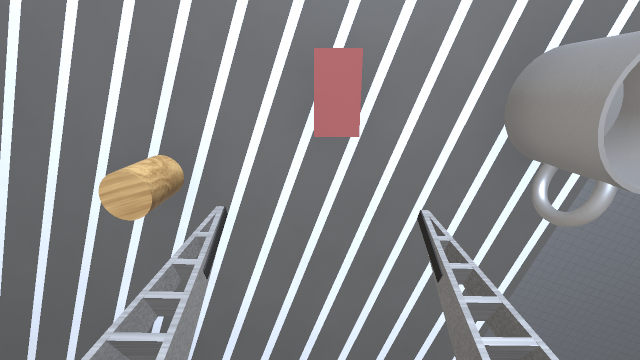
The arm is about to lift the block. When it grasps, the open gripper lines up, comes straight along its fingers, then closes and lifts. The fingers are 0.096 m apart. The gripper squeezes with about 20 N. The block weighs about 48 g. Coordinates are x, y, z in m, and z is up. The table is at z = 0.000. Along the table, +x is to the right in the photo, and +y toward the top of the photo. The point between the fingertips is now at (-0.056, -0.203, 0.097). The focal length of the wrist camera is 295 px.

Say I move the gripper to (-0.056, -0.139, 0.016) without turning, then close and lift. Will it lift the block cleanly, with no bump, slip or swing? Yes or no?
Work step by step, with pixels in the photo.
Open fingertips: (252, 80) and (390, 83)
Their height above the table: 0.016 m
Way in: clear.
The fingers overlap it by 0.018 m from their tips.
Width at the pads: 0.030 m
Once gripped, the pads press on it head-on.
Weight: about 48 g
Center of mass: (336, 94)
The pads can hold that.
Answer: Yes

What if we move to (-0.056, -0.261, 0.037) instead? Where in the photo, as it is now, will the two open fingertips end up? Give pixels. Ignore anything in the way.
(257, 251) and (385, 253)

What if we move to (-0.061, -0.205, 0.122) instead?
(197, 239) and (425, 243)

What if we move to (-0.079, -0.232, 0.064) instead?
(209, 232) and (361, 235)

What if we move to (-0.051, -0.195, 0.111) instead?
(227, 205) and (442, 209)
